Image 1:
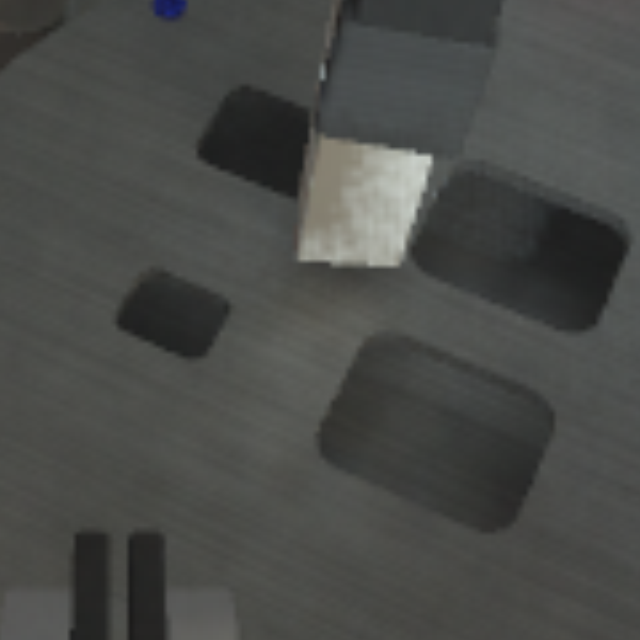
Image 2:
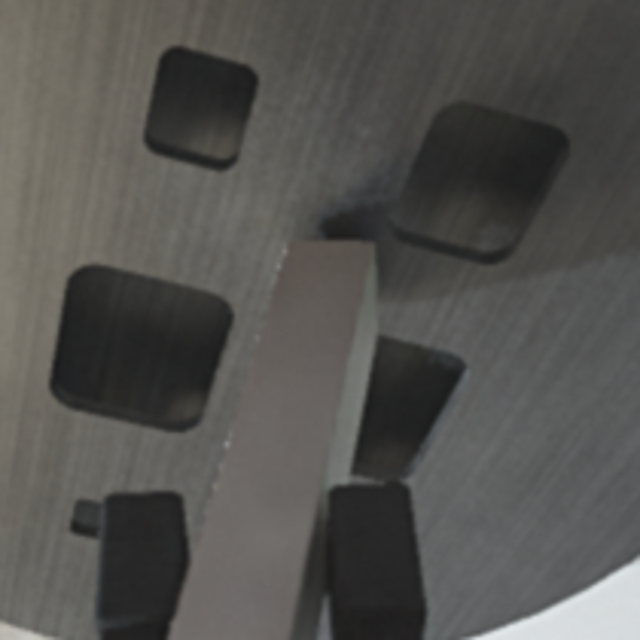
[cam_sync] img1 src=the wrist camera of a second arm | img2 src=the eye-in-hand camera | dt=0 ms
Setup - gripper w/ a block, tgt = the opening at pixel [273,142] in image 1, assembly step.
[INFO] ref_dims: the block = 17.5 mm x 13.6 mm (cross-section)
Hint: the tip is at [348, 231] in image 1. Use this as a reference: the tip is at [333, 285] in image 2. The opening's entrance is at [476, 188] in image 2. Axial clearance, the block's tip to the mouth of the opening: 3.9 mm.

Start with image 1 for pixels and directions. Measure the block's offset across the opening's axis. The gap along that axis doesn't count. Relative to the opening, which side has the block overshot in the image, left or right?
Right

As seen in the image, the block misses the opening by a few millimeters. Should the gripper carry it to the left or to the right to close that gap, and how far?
To the left, 16 mm

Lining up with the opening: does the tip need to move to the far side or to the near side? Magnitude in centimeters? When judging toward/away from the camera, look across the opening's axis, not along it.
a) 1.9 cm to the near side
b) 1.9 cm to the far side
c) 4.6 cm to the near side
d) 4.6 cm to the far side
b

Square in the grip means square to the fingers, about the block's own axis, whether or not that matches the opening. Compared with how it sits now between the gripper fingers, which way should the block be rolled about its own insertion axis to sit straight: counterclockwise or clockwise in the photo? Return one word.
clockwise

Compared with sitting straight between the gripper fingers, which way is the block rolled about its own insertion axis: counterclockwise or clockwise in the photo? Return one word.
counterclockwise

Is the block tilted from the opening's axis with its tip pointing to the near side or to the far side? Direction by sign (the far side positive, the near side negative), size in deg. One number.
7.5

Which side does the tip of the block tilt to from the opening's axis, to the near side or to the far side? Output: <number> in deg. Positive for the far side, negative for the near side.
7.5

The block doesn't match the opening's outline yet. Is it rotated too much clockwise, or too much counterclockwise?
It's rotated too much counterclockwise.

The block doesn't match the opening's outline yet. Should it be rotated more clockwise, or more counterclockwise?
It should be rotated more clockwise.
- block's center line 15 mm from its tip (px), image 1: [359, 185]
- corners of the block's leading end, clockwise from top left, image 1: [303, 198], [395, 204], [393, 265], [300, 259]
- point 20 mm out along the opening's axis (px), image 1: [288, 65]
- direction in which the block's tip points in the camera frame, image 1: [0.02, 0.39, 0.92]
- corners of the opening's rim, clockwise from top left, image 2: [443, 94], [581, 133], [504, 270], [381, 237]
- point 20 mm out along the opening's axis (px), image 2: [484, 273]
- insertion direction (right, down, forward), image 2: [0.08, -0.79, 0.61]
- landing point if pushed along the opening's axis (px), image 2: [334, 270]
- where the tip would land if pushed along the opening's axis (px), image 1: [344, 245]

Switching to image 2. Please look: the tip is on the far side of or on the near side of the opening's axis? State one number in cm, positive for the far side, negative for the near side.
1.3
